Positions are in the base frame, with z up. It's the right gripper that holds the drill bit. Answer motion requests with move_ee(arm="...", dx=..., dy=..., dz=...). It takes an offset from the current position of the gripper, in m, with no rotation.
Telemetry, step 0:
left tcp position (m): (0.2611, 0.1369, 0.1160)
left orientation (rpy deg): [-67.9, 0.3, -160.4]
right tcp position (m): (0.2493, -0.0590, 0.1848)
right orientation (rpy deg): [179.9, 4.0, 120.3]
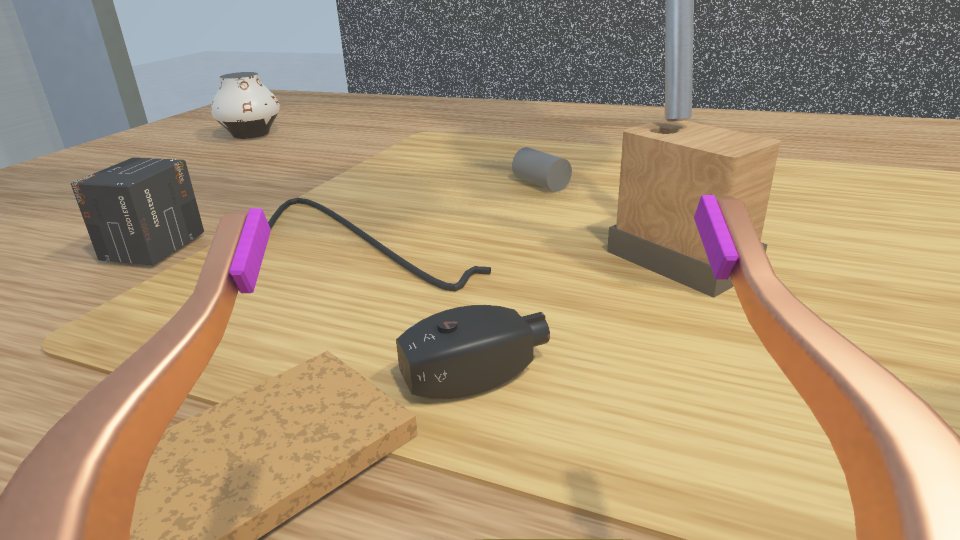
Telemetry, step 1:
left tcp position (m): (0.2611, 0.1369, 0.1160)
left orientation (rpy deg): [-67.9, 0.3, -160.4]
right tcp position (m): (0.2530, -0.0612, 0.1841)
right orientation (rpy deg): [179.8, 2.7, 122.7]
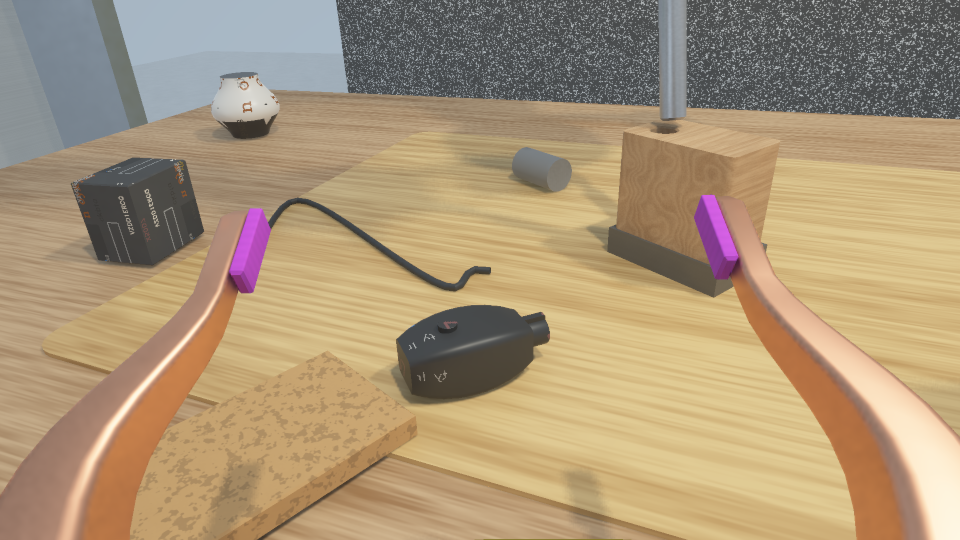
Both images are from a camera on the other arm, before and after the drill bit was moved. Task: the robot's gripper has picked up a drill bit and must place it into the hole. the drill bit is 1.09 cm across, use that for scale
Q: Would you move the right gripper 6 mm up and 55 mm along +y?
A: move_ee(arm="right", dx=0.0000, dy=0.0550, dz=0.0060)
